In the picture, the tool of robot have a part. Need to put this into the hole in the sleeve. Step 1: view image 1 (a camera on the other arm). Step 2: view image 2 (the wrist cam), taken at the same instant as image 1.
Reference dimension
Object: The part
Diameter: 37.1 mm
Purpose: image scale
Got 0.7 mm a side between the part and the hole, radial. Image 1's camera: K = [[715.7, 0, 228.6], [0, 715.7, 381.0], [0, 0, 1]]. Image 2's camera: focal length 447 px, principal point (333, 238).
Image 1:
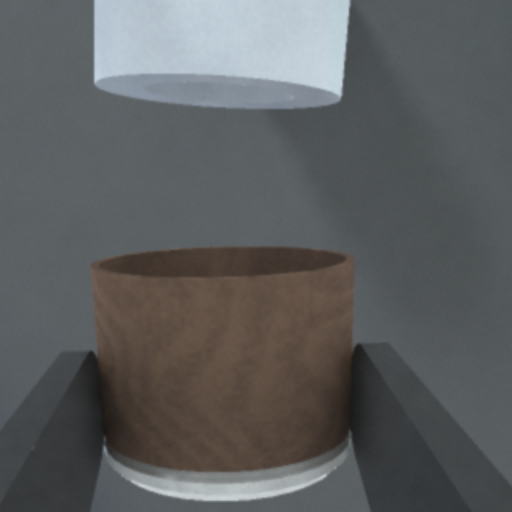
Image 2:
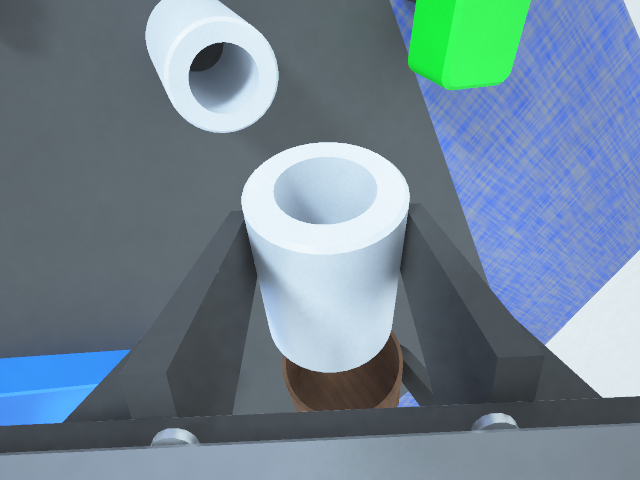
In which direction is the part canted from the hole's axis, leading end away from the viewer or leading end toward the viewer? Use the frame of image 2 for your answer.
toward
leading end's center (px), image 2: (330, 315)
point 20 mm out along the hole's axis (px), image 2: (338, 331)
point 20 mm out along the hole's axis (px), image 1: (218, 124)
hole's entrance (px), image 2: (342, 359)
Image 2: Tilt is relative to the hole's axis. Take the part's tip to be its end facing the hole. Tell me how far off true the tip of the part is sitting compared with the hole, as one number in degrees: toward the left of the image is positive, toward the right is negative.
3°
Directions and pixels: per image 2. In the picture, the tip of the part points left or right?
left
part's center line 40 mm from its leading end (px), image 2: (326, 219)
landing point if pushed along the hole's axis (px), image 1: (222, 257)
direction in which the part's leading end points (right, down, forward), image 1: [-0.05, 0.96, 0.26]
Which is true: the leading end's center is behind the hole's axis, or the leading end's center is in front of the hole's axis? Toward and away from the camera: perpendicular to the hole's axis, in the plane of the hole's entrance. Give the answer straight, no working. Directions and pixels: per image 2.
behind
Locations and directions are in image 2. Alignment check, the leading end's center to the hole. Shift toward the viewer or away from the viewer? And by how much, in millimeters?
toward, 3.2 mm
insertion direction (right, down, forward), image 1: [0.03, 0.96, 0.28]
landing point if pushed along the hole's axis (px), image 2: (336, 351)
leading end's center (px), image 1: (218, 93)
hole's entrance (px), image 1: (222, 259)
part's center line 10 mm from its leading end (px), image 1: (221, 21)
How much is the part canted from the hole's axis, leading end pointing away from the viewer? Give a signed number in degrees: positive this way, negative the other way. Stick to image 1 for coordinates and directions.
-1
